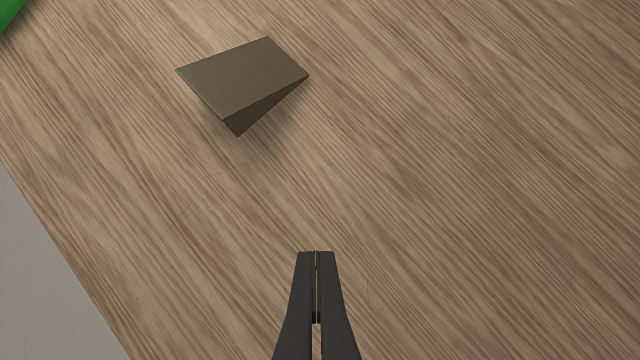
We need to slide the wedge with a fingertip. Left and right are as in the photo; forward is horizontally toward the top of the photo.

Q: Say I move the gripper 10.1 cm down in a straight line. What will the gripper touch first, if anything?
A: The table
